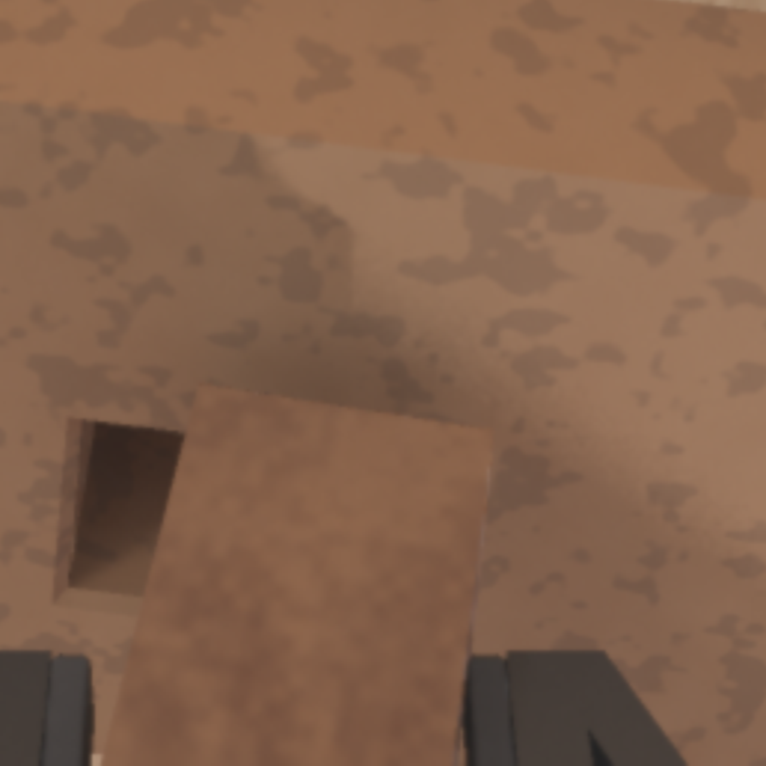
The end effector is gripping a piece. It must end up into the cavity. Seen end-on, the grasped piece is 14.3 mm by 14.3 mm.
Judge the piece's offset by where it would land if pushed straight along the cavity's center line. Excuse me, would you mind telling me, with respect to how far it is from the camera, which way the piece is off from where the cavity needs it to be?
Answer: Too near the camera

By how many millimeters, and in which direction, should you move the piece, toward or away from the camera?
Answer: 12 mm away from the camera

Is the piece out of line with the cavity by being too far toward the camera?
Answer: Yes

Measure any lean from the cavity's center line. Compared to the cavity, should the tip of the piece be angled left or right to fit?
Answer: Left.

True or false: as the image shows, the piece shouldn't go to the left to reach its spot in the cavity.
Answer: False

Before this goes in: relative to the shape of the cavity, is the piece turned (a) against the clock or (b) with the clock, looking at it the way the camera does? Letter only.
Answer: a

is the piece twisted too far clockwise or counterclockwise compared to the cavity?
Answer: counterclockwise

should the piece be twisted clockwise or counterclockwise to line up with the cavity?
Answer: clockwise

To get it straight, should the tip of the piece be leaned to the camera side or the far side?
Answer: Lean it 2.8° to the far side.

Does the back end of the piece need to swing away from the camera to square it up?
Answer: No

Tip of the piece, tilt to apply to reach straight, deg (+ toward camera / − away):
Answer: -2.8°
